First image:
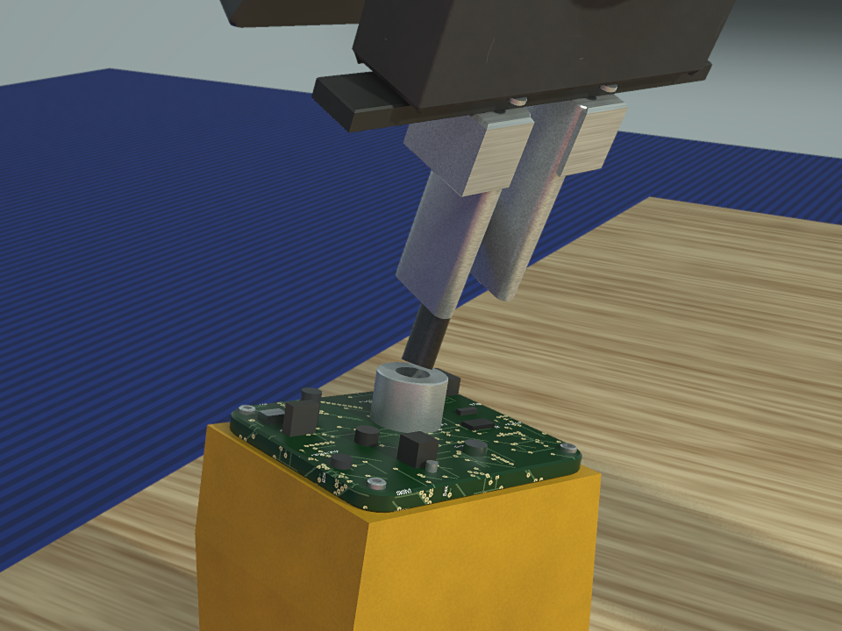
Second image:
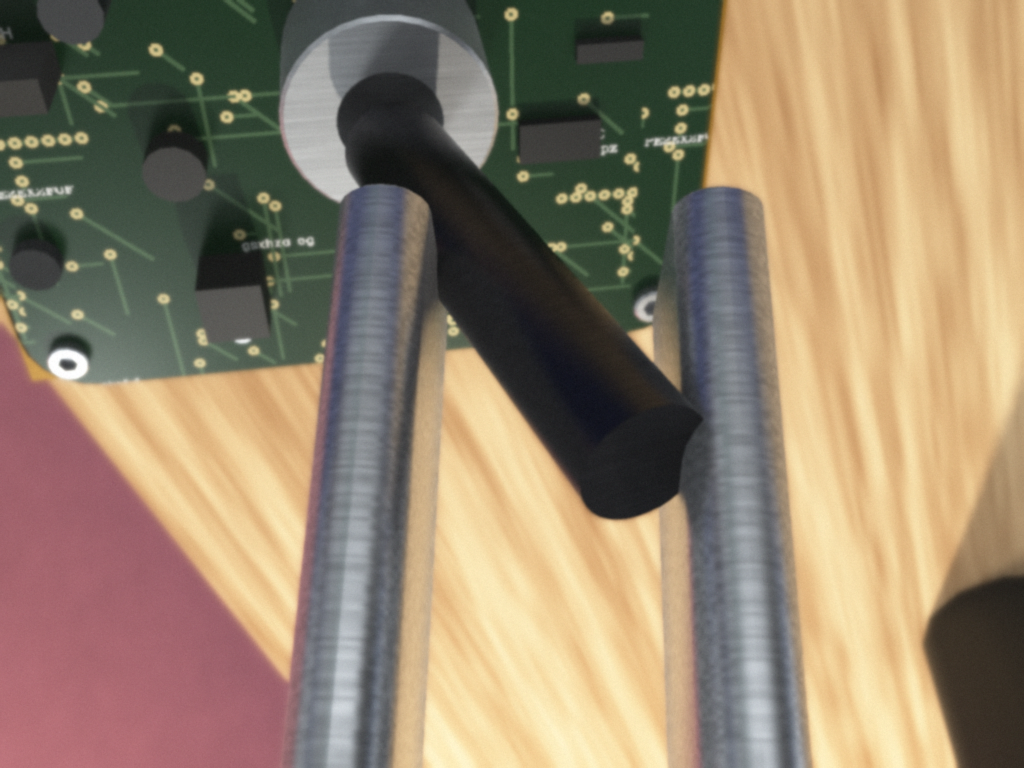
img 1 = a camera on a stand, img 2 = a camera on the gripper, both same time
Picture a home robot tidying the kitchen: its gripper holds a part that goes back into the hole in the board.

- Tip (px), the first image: (416, 364)
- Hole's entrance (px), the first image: (412, 372)
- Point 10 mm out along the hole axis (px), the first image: (417, 339)
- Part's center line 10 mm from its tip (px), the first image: (428, 331)
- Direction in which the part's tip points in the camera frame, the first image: [-0.33, 0.94, 0.01]
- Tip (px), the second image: (393, 148)
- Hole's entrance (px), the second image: (390, 122)
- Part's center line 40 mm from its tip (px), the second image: (588, 392)
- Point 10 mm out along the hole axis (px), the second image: (397, 175)
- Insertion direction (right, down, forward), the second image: [-0.14, -0.65, 0.75]
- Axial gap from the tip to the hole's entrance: 3 mm
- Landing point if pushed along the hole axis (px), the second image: (391, 133)
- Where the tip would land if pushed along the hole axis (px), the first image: (415, 373)

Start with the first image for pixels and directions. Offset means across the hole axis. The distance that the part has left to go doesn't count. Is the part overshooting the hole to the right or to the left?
right

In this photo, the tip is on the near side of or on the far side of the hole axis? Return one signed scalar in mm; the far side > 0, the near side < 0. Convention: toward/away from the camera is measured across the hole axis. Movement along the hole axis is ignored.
-1

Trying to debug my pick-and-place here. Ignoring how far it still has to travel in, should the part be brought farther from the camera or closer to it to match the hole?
Farther

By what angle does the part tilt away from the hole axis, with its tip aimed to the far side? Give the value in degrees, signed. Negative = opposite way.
-13
